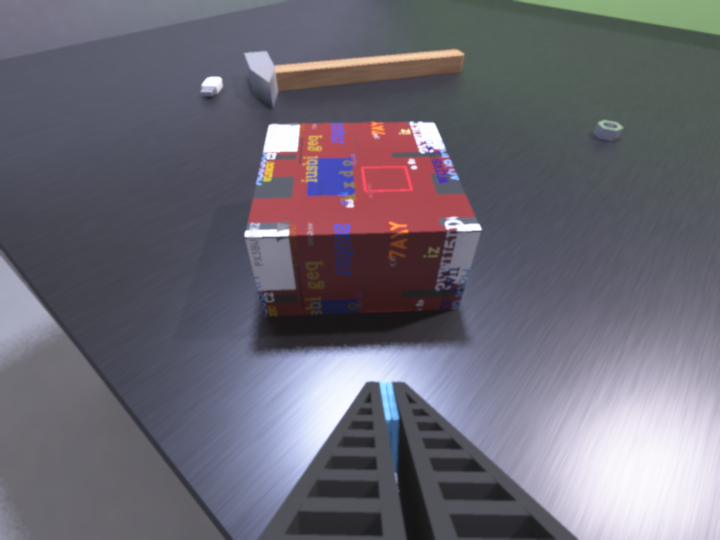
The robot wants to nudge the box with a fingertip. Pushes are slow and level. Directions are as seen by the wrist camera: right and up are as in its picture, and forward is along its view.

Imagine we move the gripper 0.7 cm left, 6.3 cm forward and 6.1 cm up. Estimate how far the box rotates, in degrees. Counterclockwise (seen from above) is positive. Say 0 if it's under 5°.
0
